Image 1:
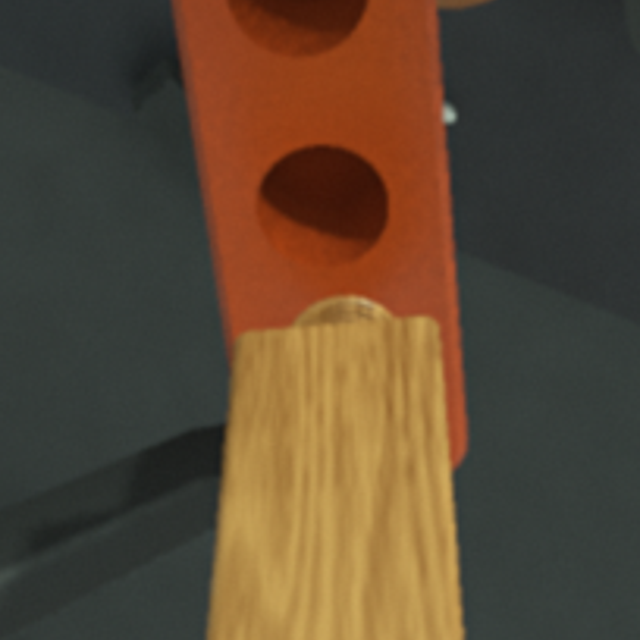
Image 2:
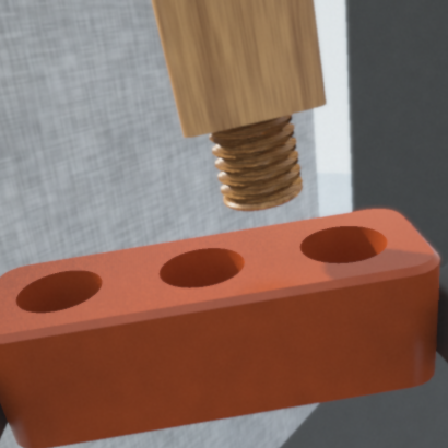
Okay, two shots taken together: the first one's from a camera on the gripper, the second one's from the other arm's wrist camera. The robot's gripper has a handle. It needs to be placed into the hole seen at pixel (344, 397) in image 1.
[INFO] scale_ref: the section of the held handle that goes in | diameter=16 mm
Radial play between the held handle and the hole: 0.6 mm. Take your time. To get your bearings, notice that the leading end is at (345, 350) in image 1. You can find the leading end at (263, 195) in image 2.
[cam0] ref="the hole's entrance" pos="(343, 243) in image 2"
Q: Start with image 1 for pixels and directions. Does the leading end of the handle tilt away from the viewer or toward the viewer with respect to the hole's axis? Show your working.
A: If it were straight, the handle would be seen about 31° from end-on
It's seen about 27° from end-on
Its tail end leans 31 - 27 = 4° toward the viewer, so its leading end points away from the viewer
So: away

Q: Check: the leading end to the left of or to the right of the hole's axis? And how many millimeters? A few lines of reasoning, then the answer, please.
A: Leading end at (345, 350), hole at (344, 397)
Gap along the axis ≈ 12.1 mm
Pushed straight in, it lands at (345, 301)
Its miss has a component of 0.6 px to the right
Scale that way ≈ 7.44 px/mm
Offset = 0.6 / 7.44 = 0.1 mm
So: right, 0.1 mm

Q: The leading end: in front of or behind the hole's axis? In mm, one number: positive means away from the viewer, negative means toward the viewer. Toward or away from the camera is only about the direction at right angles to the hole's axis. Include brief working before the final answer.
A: Image 1: leading end at (345, 350), hole at (344, 397)
Image 2: leading end at (263, 195), hole at (343, 243)
Let g be the gap along the axis, d the offset away from image 1's camera, and s the offset to the right in image 1
s ≈ 0.1 mm
In image 1 it looks -6.0 mm out along the axis: 0.54 g + 0.84 d = -6.0
In image 2 it looks 10.1 mm out along the axis: 0.9 g + 0.06 d + 0.42 s = 10.1
Solving: g = 12.2 mm, d = -15.0 mm
So: -15.0
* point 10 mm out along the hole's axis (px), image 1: (344, 437)
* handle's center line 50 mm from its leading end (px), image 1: (344, 563)
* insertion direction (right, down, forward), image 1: [0.00, -0.65, 0.76]
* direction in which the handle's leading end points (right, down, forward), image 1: [0.00, -0.59, 0.81]
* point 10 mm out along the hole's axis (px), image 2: (341, 196)
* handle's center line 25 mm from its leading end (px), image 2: (238, 59)
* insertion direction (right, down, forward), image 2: [0.13, 0.84, 0.53]
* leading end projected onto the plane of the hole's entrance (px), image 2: (269, 252)

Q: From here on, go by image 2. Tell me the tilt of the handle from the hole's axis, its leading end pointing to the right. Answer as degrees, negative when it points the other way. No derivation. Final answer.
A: 4
